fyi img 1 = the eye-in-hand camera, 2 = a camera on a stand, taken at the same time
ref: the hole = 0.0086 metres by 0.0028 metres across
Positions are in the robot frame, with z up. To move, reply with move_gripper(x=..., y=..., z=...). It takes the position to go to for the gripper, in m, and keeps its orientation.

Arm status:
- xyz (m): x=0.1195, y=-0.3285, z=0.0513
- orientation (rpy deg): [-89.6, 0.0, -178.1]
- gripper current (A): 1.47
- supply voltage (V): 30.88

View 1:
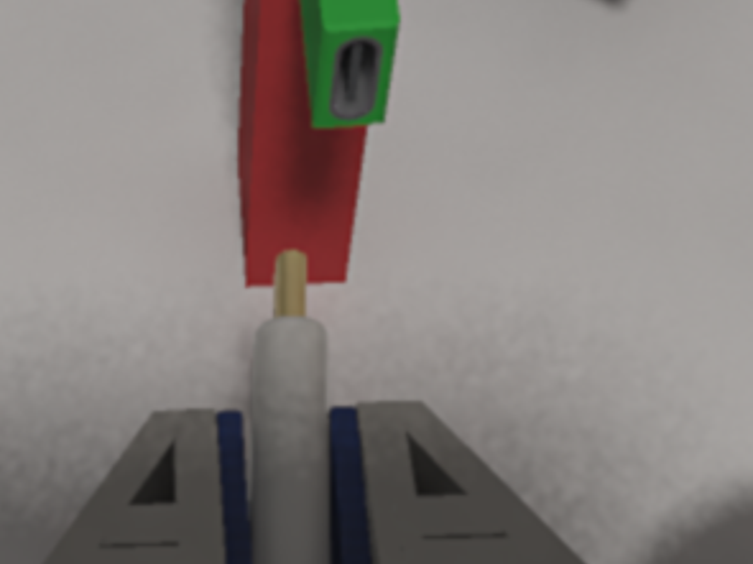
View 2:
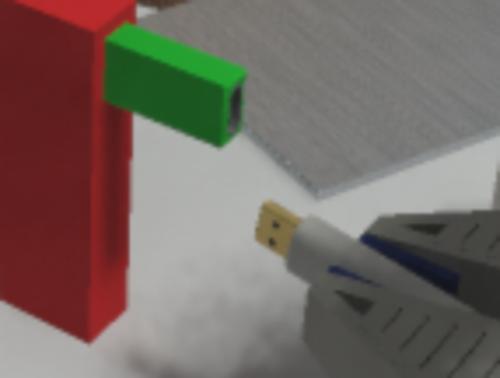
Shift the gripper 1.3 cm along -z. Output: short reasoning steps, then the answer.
Now at x=0.1195, y=-0.3285, z=0.0513
Move by x=0.0000, y=0.0000, z=-0.0130
x: 0.1195 + 0.0000 = 0.1195
y: -0.3285 + 0.0000 = -0.3285
z: 0.0513 - 0.0130 = 0.0383
Answer: move_gripper(x=0.1195, y=-0.3285, z=0.0383)
